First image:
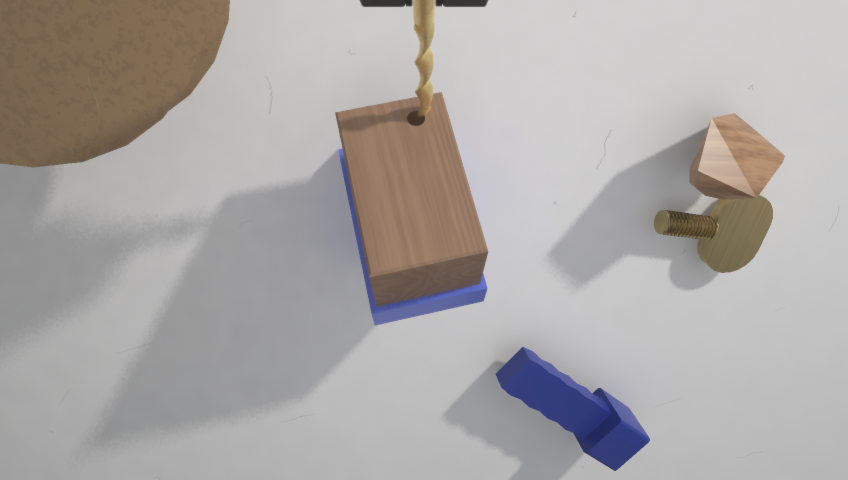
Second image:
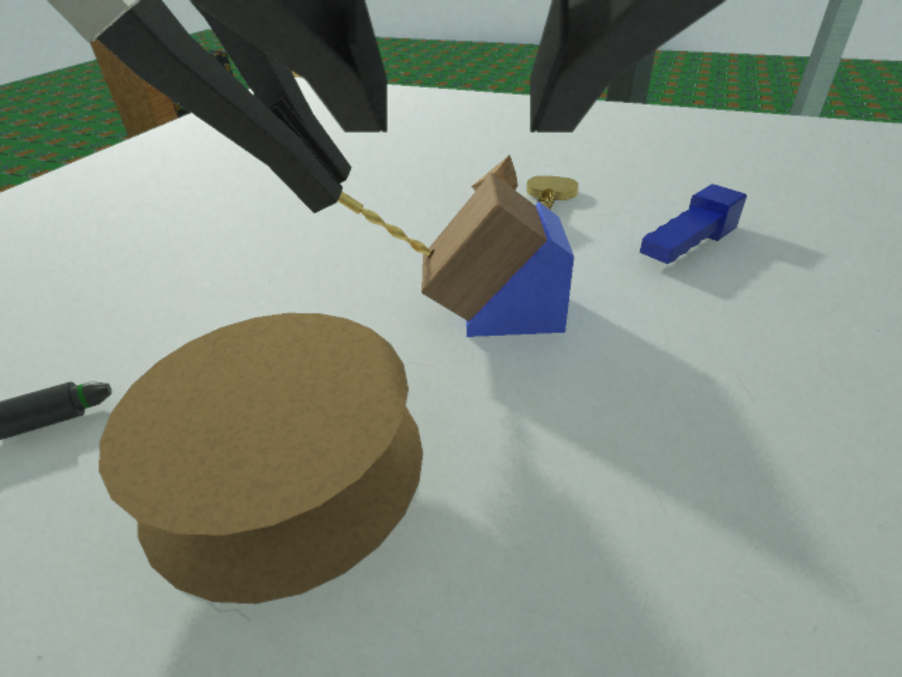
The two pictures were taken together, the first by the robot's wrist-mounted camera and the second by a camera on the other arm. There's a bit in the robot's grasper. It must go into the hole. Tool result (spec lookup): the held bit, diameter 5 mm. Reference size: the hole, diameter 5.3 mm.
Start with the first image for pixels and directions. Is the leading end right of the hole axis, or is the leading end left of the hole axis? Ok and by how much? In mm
Right, 2.3 mm

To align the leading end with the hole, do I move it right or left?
Left

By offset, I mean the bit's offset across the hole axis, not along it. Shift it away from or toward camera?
Toward

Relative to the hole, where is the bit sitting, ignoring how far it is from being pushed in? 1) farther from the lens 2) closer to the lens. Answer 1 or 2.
1
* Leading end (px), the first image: (423, 111)
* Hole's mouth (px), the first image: (416, 118)
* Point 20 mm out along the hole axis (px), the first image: (415, 73)
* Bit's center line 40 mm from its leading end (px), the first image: (423, 10)
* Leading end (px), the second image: (428, 253)
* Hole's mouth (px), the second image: (431, 254)
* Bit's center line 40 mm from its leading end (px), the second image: (354, 205)
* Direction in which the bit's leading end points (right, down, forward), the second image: [0.79, 0.46, 0.41]
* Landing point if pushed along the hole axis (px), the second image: (429, 253)
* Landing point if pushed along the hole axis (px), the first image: (423, 111)
